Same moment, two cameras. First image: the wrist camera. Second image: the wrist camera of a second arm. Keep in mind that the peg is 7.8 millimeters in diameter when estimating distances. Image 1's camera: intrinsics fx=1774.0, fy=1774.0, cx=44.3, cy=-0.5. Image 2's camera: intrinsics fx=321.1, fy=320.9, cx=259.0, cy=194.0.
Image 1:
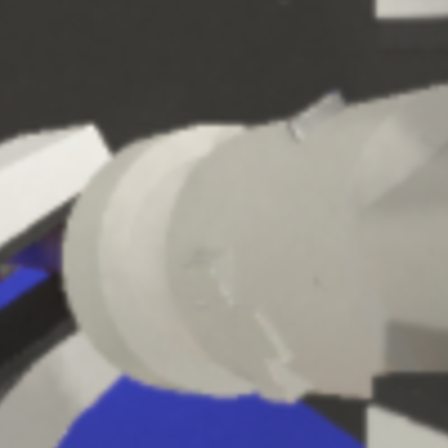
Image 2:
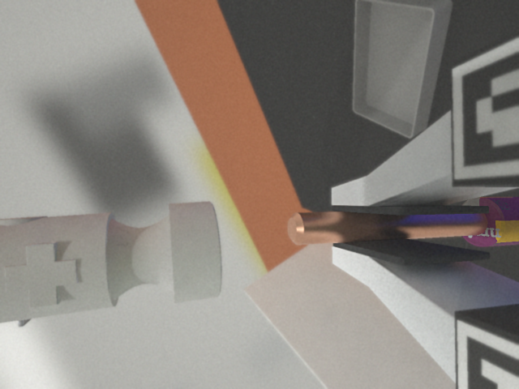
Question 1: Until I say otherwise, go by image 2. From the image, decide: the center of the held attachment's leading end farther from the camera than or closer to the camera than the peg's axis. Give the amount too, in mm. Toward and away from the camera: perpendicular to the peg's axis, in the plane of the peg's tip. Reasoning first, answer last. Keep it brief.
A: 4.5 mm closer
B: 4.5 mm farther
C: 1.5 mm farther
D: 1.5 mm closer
Image 2: leading end at (213, 248), peg at (291, 228)
Image 1: leading end at (181, 261), peg at (158, 247)
Let g be the gap along the axis, d the offset away from image 2's camera, and s the offset downward in image 2
s ≈ 3.4 mm
In image 2 it looks 15.9 mm out along the axis: 0.91 g + 0.41 d - 0.01 s = 15.9
In image 1 it looks 0.8 mm across the axis (down is positive): -0.71 d - 0.7 s = 0.8
Solving: g = 19.5 mm, d = -4.5 mm
Answer: A
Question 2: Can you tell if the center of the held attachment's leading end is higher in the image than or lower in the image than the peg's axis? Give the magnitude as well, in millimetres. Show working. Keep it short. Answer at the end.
Leading end at (213, 248), peg at (291, 228)
Gap along the axis ≈ 19.5 mm
Pushed straight on, it lands at (300, 243)
Its miss has a component of 14.9 px down in the image
Scale that way ≈ 4.39 px/mm
Offset = 14.9 / 4.39 = 3.4 mm
Answer: Lower, 3.4 mm
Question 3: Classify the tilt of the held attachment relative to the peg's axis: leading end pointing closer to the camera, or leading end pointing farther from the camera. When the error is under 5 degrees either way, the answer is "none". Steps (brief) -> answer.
If it were straight, the held attachment would be seen about 79° from end-on
It's seen about 82° from end-on
Its back end leans 82 - 79 = 3° farther from the camera, so its leading end points closer to the camera
Answer: none
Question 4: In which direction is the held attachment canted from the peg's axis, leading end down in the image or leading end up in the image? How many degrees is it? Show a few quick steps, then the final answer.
Leading end at (213, 248)
30 mm back along its center line: (44, 265)
If it were straight, that would be at (41, 257)
The difference has a component of 9.0 px down in the image
At about 5.83 px/mm, that's 9.0 / 5.83 = 1.5 mm
Its back end leans asin(1.5 / 30) = 3° that way, so its leading end points up in the image
Answer: Up, 3 degrees
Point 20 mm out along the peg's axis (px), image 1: (252, 258)
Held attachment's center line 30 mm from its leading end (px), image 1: (368, 250)
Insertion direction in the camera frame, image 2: [0.95, 0.00, 0.32]
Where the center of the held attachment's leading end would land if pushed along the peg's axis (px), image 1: (97, 249)
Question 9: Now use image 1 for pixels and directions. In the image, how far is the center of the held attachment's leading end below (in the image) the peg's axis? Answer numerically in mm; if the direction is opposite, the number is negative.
+0.8
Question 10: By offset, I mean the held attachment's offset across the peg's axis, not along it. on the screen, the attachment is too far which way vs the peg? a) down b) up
a
